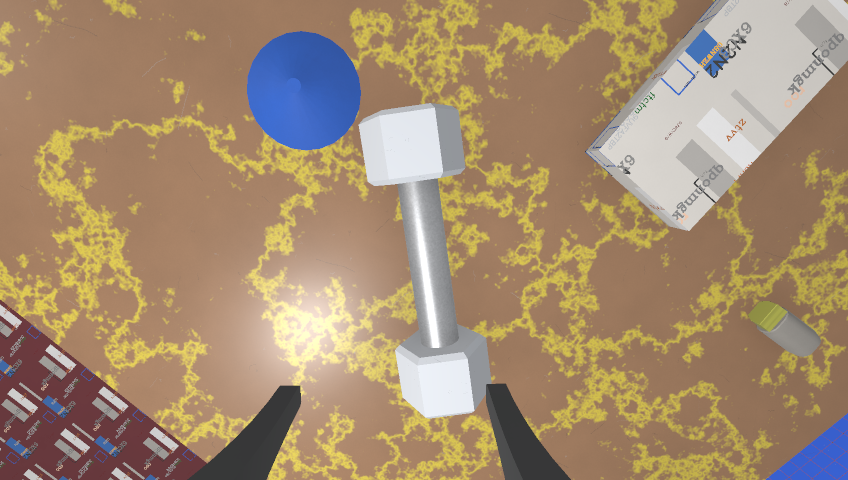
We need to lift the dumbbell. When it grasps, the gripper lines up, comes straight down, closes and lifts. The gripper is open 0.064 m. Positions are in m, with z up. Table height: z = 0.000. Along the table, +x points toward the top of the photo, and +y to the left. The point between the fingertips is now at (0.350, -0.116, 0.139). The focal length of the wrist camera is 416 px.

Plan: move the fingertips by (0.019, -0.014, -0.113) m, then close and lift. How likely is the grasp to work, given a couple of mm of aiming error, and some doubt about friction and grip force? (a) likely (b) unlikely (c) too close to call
c

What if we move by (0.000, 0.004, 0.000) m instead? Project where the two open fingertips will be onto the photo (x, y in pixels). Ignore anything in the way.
(289, 393) and (475, 392)

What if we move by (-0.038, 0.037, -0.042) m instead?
(250, 421) and (389, 420)

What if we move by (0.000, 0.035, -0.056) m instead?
(261, 331) and (395, 330)

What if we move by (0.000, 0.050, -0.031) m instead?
(202, 354) and (355, 353)
